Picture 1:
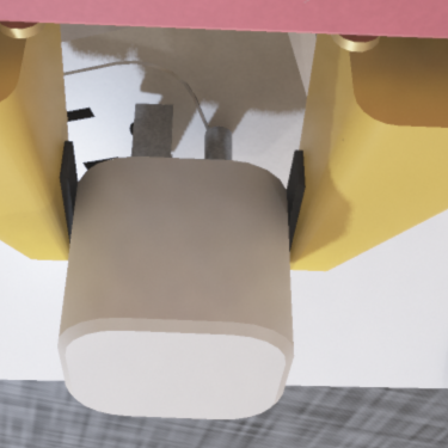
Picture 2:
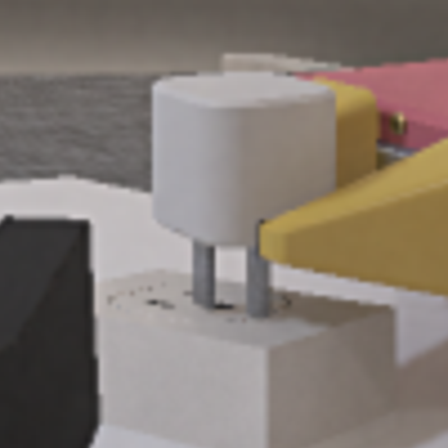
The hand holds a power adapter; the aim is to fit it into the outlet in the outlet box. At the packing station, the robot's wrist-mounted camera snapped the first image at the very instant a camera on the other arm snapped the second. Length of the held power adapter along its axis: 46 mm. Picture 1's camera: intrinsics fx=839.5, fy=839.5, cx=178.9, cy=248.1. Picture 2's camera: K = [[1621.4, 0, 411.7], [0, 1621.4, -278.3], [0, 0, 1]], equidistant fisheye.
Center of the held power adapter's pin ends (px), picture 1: (184, 132)
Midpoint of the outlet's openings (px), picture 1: (114, 135)
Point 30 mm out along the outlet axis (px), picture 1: (86, 275)
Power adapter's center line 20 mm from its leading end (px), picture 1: (180, 227)
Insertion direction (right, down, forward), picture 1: [0.10, -0.80, 0.59]
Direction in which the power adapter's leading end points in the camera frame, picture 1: [0.03, -0.83, 0.55]
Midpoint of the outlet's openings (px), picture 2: (198, 302)
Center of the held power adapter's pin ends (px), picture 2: (243, 308)
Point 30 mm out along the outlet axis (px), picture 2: (198, 160)
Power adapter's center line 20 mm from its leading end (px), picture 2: (243, 214)
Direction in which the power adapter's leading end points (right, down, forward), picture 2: [-0.01, 1.00, -0.06]
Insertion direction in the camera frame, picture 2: [-0.01, 0.99, -0.14]
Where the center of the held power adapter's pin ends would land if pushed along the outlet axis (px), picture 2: (243, 312)
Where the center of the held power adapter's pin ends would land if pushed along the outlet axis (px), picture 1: (184, 129)
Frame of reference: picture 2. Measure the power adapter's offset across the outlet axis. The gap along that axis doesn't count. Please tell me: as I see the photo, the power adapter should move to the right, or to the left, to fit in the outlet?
To the left
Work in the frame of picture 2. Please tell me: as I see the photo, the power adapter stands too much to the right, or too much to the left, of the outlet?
Too much to the right
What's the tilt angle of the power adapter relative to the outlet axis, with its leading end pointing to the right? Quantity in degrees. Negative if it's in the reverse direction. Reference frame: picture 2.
0
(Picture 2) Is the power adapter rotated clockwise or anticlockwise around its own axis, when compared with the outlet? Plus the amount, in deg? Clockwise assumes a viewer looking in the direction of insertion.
21 deg clockwise
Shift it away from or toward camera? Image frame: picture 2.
Away
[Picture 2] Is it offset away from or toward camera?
Toward
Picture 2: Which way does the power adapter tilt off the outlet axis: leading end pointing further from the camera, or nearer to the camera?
Further
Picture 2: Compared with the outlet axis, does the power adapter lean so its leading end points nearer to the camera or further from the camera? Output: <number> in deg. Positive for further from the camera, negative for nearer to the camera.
+5
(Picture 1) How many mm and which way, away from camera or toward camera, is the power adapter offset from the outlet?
5 mm toward the camera.
